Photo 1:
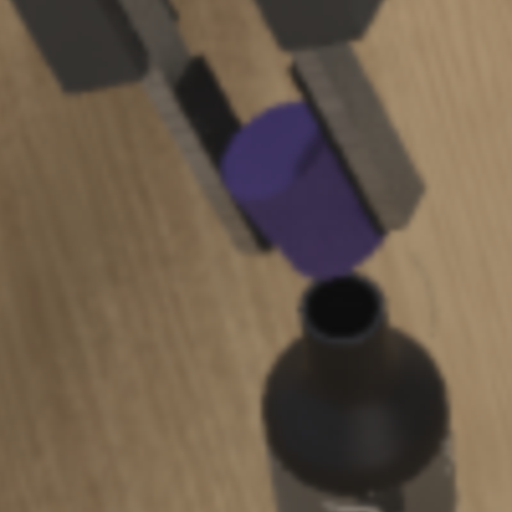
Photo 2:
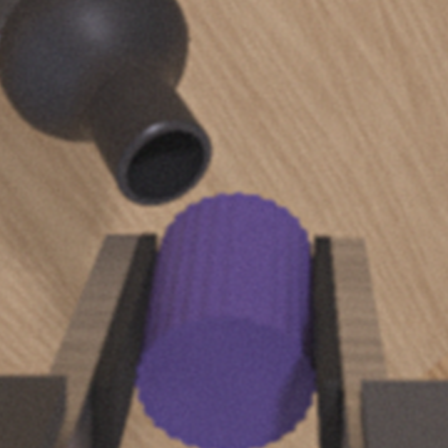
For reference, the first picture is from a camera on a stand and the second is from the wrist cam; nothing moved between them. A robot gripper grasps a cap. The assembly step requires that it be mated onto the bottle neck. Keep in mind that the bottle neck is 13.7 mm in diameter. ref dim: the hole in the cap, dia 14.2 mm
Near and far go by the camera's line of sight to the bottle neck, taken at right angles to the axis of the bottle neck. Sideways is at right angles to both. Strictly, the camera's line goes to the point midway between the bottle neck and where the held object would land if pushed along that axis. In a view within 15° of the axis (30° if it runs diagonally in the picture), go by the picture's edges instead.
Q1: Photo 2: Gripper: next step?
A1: Tilt the cap's rear end 23° right and 16° farther from the camera, pivoting on its leading end. Shift the cap 1 mm left and 1 mm farther from the camera. Then slide it straight on.
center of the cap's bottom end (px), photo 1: (341, 231)
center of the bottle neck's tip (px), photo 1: (342, 307)
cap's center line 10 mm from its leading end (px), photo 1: (307, 190)
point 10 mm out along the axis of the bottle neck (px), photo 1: (338, 272)
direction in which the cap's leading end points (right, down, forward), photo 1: [0.43, 0.50, 0.76]
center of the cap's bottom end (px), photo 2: (236, 255)
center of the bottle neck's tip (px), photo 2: (166, 165)
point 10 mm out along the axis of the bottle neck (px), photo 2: (195, 212)
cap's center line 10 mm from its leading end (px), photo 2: (231, 317)
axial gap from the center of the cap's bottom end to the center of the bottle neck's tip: 20 mm
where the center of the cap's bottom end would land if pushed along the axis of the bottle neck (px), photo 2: (173, 156)
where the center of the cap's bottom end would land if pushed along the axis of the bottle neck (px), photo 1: (350, 302)
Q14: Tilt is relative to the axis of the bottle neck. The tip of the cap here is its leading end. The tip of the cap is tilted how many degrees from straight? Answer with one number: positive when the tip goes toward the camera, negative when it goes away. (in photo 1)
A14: +13°
